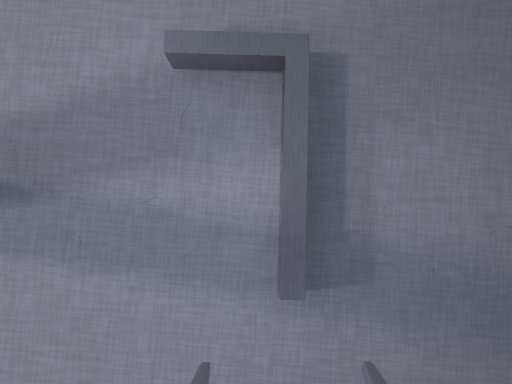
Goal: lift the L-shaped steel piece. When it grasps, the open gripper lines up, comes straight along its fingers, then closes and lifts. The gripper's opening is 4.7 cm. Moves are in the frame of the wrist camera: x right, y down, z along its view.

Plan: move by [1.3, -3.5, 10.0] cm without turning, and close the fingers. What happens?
It swings in the fingers, since they grip too far from its center of mass.

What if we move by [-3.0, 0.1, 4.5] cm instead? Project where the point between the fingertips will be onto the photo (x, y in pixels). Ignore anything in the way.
[209, 316]

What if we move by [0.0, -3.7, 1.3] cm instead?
[282, 240]

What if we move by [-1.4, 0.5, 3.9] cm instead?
[245, 330]

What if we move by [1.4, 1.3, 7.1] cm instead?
[302, 321]
